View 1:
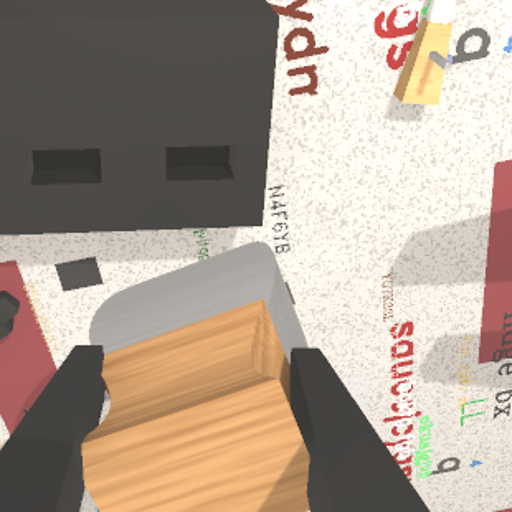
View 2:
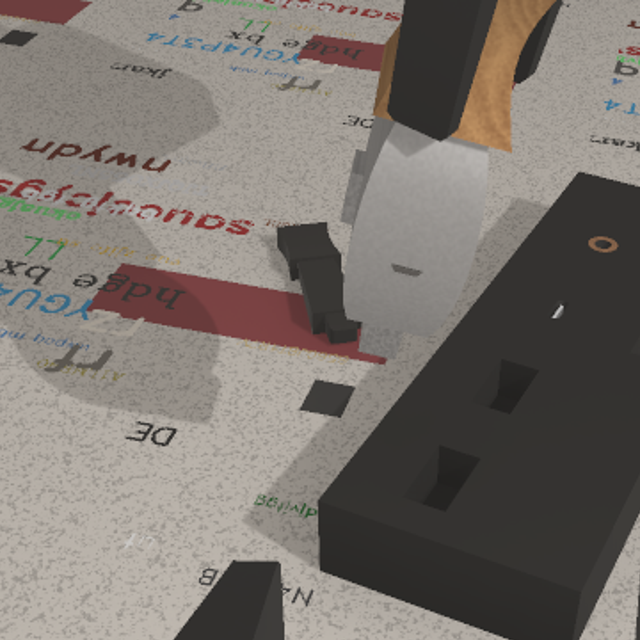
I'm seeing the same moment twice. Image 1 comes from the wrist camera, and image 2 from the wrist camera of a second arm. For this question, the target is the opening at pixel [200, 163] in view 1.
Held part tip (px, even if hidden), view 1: [200, 275]
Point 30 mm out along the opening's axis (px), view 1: [215, 216]
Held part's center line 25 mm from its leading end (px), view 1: [200, 320]
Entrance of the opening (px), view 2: [442, 477]
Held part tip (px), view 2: [379, 334]
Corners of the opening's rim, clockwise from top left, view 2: [439, 445], [480, 458], [445, 511], [402, 497]
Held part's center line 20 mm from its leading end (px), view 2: [402, 248]
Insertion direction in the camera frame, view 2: [-0.06, 0.75, 0.66]
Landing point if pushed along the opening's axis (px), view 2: [377, 445]
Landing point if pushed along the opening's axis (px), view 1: [188, 219]
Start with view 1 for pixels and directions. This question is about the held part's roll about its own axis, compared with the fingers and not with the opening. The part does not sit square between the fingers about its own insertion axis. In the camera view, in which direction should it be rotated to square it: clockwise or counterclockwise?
Clockwise
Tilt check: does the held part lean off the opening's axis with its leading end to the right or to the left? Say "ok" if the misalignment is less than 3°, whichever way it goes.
Right
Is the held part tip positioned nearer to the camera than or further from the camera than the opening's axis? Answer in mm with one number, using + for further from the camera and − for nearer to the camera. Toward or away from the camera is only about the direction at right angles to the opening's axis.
15.7
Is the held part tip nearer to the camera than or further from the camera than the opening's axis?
Further
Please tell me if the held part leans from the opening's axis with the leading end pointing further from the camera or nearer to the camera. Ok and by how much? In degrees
12° further
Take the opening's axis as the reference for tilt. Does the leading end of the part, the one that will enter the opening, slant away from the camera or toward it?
away
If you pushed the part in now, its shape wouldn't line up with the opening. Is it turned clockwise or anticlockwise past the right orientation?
It's turned anticlockwise past it.
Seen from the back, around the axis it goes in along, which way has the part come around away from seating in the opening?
Counterclockwise
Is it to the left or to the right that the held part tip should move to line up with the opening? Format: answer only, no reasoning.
Right
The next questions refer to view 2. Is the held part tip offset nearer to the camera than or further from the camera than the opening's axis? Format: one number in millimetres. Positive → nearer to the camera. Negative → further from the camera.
-9.6
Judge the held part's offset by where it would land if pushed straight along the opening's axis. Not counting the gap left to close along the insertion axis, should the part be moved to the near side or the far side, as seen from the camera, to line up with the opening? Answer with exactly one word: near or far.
near
